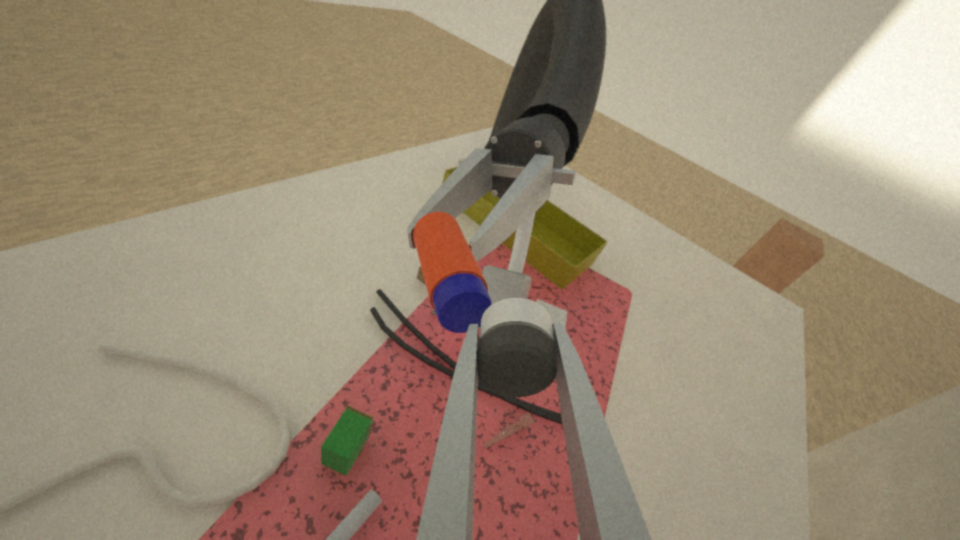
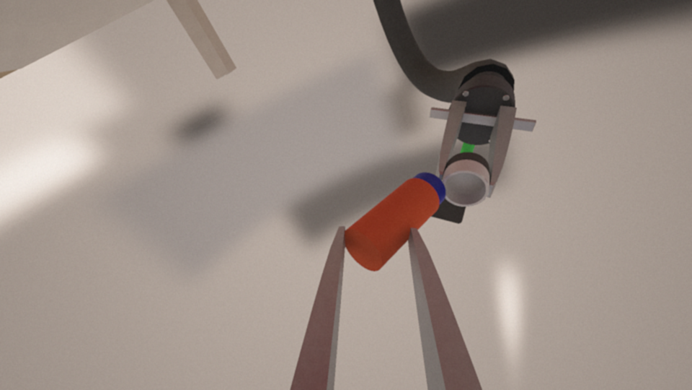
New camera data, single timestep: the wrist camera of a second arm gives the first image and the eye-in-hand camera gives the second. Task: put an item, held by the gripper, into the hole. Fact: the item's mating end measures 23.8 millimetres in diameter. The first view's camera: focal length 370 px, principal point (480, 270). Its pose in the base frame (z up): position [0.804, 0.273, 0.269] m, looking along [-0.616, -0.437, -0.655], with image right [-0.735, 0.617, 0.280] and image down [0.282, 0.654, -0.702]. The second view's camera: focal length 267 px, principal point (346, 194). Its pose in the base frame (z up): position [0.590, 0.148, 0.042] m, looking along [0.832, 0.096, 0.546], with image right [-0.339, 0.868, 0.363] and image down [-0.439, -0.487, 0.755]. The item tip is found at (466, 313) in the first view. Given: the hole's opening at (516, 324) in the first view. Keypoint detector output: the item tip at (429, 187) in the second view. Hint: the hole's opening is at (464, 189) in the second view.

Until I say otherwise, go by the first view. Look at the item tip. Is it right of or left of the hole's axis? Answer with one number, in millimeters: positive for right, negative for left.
-21
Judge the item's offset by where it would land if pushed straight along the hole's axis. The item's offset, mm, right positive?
-21 mm
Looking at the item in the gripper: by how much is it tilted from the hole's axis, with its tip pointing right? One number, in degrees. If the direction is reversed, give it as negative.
20
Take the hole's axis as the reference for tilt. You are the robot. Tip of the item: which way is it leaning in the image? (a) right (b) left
a
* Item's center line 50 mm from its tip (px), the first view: (442, 250)
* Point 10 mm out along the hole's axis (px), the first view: (516, 307)
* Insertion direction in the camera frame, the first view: [-0.08, 0.58, -0.81]
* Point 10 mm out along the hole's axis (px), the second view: (463, 198)
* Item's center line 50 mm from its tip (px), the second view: (383, 230)
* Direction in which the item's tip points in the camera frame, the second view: [0.68, -0.48, 0.56]
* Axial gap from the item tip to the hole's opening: 4 mm
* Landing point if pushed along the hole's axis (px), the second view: (430, 184)
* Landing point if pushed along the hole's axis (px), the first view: (464, 319)
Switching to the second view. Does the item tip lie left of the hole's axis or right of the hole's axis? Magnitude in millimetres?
Left, 21 mm
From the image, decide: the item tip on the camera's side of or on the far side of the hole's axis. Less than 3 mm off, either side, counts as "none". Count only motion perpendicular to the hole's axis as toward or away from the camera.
none
